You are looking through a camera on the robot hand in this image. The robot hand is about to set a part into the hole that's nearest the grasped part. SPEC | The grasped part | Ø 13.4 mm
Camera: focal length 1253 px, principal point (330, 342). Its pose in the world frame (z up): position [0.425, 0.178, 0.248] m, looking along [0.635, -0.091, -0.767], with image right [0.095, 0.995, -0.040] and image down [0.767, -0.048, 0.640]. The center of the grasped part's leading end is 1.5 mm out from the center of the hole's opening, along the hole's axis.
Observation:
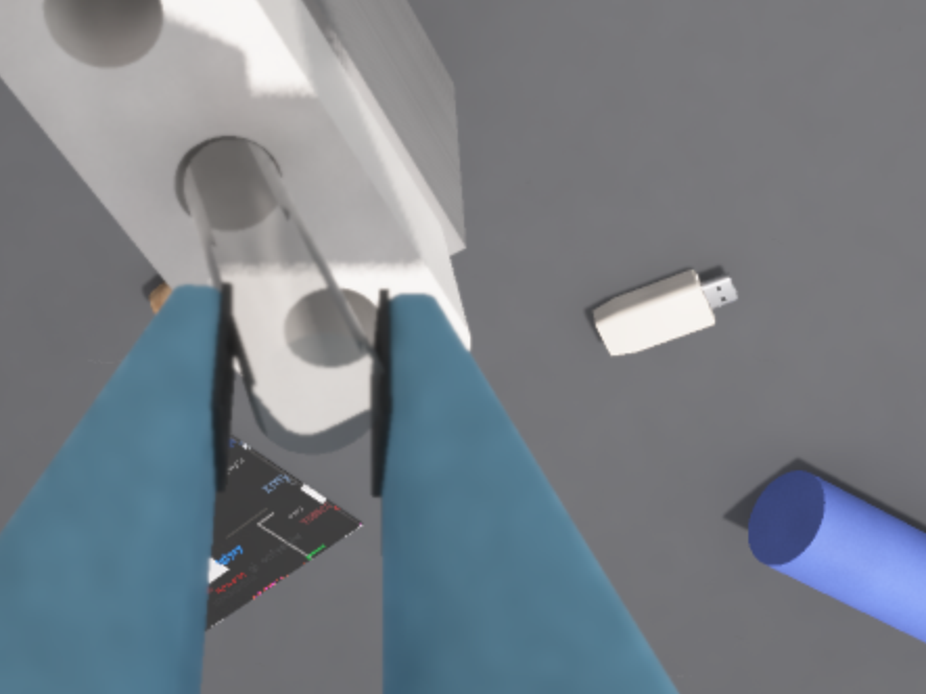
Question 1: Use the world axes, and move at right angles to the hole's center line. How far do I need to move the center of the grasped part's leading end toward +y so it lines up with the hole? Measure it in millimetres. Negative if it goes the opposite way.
-0.4
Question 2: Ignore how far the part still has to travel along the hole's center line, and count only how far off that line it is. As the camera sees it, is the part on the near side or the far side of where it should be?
the near side
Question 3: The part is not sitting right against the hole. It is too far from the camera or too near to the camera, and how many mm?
Too near to the camera, by 1.2 mm.
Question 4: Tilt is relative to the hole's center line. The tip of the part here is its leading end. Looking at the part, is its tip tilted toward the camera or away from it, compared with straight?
away
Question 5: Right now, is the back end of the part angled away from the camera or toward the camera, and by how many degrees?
Toward the camera, 10 degrees
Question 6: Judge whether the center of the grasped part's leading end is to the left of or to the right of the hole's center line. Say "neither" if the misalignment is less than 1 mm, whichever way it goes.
neither
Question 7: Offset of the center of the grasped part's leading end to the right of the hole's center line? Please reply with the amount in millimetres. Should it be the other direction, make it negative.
0.2
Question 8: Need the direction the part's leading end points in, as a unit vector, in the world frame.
[0.20, -0.27, -0.94]
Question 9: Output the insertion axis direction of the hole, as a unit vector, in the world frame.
[0.05, -0.11, -0.99]
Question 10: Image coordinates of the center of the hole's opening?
(228, 184)
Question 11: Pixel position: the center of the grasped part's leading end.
(230, 182)
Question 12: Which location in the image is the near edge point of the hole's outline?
(228, 135)
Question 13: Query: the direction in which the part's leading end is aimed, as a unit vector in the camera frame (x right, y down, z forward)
[-0.21, -0.44, 0.87]
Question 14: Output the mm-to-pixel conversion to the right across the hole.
7.0
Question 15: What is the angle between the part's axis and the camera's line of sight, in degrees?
21
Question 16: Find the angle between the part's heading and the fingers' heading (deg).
26
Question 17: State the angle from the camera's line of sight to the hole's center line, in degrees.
29
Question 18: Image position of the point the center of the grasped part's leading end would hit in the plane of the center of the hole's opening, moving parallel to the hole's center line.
(230, 177)
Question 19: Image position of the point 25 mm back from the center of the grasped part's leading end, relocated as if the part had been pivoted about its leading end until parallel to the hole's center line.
(230, 279)
